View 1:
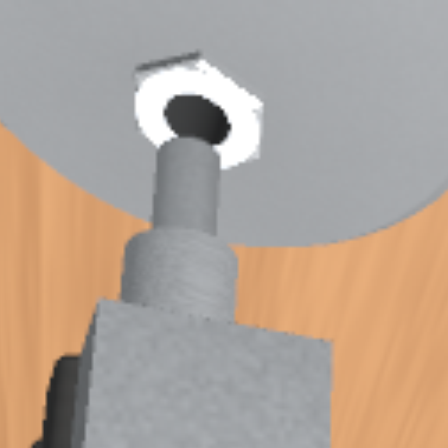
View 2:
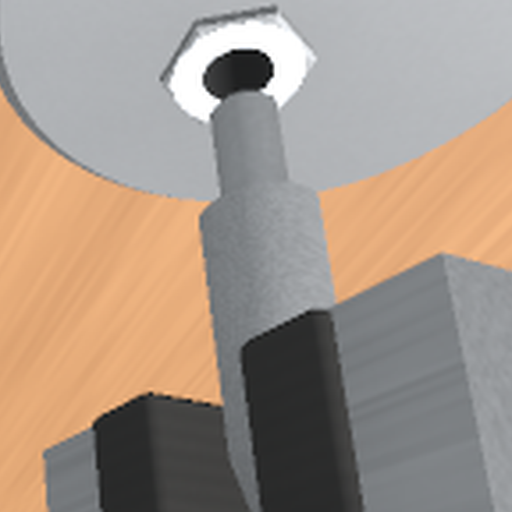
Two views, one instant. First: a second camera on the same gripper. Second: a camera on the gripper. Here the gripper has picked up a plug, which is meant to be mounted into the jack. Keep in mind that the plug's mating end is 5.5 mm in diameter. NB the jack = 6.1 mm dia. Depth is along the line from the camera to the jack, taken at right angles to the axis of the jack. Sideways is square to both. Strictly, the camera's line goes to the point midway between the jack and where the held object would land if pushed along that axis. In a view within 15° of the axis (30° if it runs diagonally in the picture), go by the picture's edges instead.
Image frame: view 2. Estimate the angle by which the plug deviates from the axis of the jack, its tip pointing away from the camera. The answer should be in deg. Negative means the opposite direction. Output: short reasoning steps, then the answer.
If it were straight, the plug would be seen about 43° from end-on
It's seen about 57° from end-on
Its tail end leans 57 - 43 = 14° farther from the camera, so its tip points closer to the camera
Answer: -14
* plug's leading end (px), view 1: (189, 148)
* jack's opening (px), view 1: (197, 120)
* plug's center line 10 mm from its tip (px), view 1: (182, 247)
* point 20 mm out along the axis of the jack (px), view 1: (139, 288)
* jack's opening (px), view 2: (237, 74)
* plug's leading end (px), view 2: (241, 102)
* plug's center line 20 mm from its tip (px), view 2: (272, 307)
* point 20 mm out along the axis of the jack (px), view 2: (253, 243)
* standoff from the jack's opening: 3.5 mm
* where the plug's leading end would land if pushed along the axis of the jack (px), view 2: (239, 75)
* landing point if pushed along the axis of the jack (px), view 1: (199, 121)
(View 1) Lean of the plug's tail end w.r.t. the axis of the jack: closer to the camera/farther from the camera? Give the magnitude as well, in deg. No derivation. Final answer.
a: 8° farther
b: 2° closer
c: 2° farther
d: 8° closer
a
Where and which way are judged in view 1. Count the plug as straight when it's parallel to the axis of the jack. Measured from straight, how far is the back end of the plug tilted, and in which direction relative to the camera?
8°, away from the camera
